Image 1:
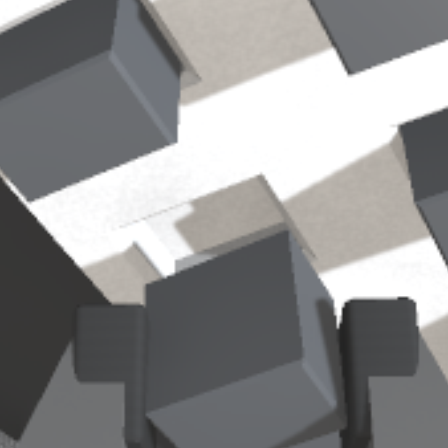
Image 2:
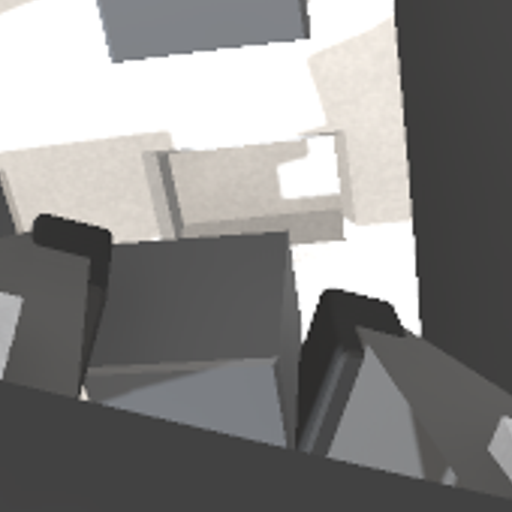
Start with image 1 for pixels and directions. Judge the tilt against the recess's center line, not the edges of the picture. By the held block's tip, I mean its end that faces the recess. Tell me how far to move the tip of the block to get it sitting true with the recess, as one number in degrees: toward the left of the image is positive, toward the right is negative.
-2°
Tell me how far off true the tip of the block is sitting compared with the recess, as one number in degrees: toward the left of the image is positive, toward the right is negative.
2°
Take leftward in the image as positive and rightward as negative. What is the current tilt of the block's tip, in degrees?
2°
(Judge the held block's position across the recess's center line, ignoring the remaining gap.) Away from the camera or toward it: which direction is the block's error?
Toward the camera.
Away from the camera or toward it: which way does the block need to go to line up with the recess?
away
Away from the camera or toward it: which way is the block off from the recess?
toward
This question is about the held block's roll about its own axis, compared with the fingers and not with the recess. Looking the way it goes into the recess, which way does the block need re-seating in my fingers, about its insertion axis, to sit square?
Clockwise
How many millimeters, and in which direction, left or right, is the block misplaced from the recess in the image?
3.5 mm, right
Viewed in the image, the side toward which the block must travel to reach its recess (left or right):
Left
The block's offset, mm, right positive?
3.5 mm
